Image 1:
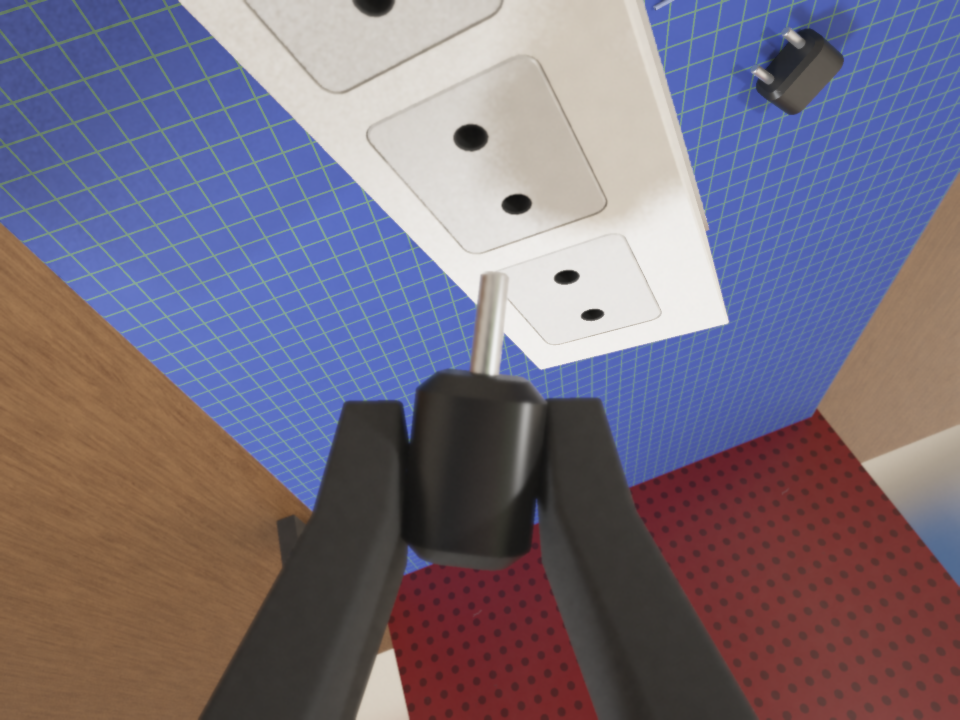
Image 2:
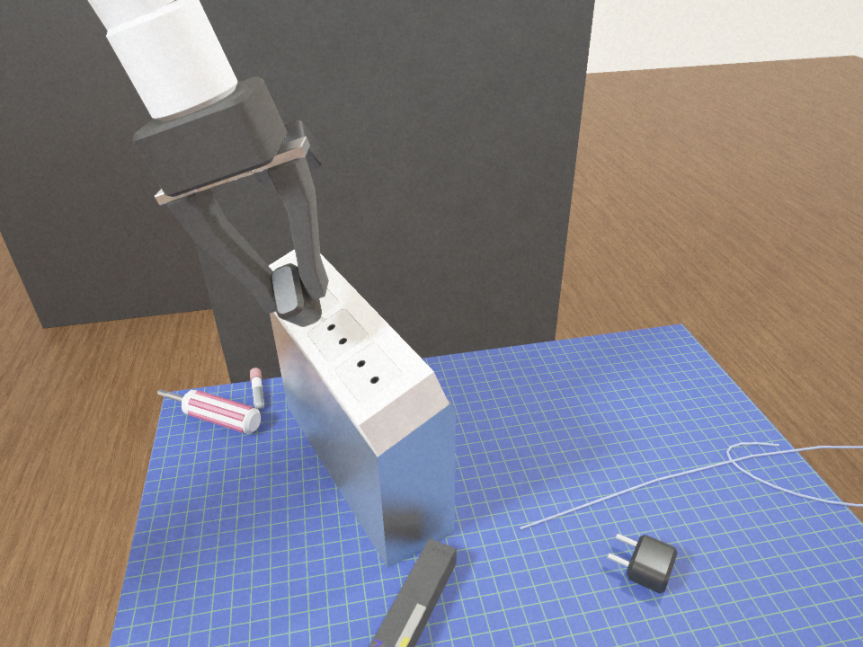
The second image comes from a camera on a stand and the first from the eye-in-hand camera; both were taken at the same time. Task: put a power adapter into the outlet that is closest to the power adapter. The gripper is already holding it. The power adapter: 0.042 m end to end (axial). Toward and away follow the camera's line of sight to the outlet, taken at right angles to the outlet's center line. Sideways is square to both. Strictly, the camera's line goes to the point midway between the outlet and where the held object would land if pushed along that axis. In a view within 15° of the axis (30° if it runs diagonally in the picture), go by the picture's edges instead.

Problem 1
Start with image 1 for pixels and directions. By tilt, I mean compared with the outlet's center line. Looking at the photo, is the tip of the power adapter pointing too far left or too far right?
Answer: It's pointing too far right.

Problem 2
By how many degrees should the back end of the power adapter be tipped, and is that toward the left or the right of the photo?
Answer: 9°, toward the right.

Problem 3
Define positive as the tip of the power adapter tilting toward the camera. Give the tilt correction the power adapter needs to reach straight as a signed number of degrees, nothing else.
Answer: -28

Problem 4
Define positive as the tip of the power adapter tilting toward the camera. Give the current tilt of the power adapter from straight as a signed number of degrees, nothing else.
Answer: 28

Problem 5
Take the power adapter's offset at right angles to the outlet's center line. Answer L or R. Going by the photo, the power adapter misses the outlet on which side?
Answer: L

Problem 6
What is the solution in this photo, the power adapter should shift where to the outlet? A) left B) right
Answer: B

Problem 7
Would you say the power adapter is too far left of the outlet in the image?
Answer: Yes

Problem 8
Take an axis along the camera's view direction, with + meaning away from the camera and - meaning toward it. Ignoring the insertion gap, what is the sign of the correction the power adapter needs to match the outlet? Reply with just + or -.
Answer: +

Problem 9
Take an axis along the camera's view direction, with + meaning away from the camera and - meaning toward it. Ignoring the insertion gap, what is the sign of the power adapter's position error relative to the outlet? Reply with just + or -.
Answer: -
